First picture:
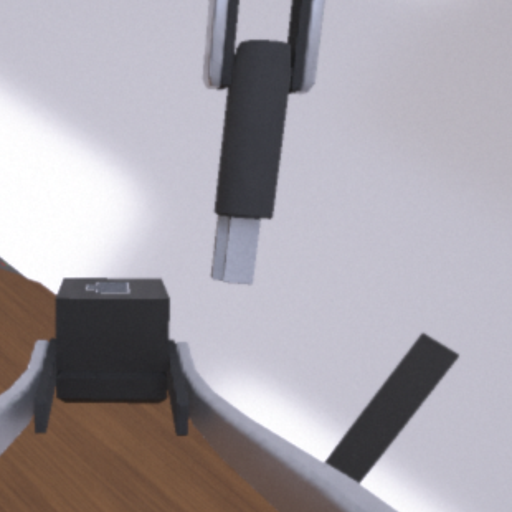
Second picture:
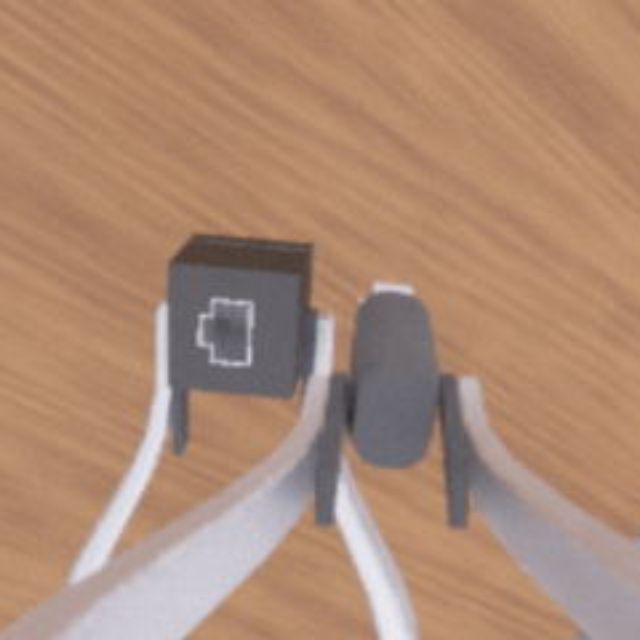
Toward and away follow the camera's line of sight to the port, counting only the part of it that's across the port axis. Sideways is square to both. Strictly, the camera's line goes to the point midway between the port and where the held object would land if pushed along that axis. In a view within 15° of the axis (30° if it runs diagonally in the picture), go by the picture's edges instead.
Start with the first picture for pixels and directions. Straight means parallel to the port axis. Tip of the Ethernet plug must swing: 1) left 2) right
2
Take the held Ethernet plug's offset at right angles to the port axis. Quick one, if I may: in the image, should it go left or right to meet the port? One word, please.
left
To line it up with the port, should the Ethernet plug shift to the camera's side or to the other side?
the camera's side
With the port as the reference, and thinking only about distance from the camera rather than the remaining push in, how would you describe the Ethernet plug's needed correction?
Closer to the camera
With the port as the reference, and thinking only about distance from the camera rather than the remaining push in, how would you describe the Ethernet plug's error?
Further from the camera than the target
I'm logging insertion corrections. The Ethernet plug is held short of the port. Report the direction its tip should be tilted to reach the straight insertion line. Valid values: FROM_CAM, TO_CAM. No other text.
FROM_CAM
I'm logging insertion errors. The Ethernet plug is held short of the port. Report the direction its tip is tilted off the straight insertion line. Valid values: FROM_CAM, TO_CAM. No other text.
TO_CAM
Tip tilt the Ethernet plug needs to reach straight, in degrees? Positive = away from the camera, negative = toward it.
+3°
